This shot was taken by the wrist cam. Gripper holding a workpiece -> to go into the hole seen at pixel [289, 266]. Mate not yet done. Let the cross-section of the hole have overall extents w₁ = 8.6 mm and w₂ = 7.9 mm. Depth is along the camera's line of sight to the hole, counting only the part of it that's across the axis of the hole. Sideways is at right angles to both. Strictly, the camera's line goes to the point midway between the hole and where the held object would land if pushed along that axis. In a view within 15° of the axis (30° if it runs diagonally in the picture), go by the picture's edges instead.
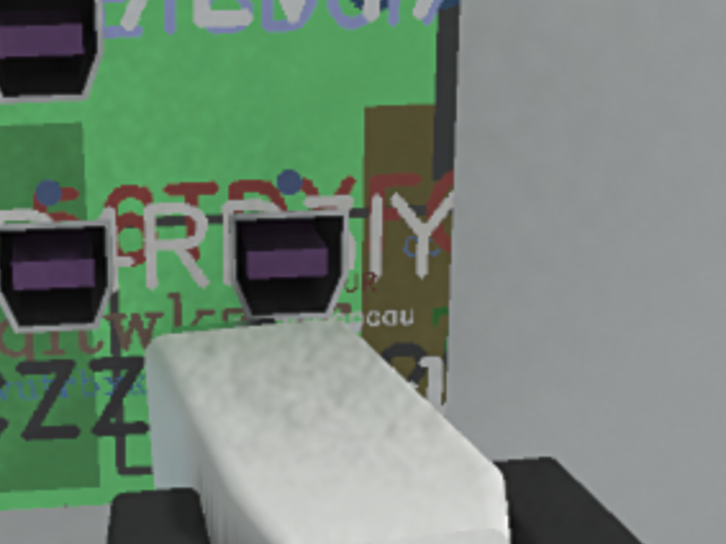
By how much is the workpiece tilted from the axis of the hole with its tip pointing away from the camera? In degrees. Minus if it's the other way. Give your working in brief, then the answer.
If it were straight, the workpiece would be seen about 19° from end-on
It's seen about 17° from end-on
Its tail end leans 19 - 17 = 2° nearer to the camera, so its tip points further from the camera
Answer: +2
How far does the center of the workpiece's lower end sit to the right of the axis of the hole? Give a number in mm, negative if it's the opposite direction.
-7.8
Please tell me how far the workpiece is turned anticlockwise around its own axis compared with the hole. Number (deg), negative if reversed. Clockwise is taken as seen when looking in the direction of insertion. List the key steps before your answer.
Across its tip, its midline runs from x=174, y=371 to x=274, y=362
Matched to the hole, that would run from x=174, y=370 to x=274, y=363
So it's rolled about 2° anticlockwise
Answer: +2
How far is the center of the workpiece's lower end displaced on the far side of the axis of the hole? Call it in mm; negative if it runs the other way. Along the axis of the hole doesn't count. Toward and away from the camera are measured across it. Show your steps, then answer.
Tip at x=224, y=367, hole at x=289, y=266
Gap along the axis ≈ 4.0 mm
Pushed straight in, it lands at x=219, y=351
Its miss has a component of 51.1 px further from the camera
Scale that way ≈ 11.92 px/mm
Offset = 51.1 / 11.92 = 4.3 mm
Answer: +4.3
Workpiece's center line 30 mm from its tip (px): x=302, y=486
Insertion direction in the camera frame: [-0.08, -0.38, 0.92]
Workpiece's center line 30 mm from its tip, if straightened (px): x=273, y=517
